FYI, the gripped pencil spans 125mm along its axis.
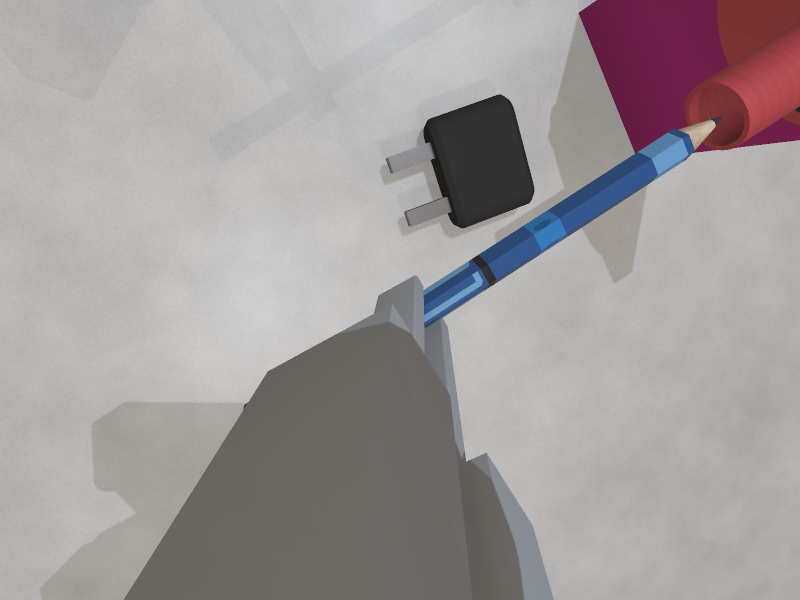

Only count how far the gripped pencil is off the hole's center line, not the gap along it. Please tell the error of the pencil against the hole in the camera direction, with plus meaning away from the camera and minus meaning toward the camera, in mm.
-2.9 mm
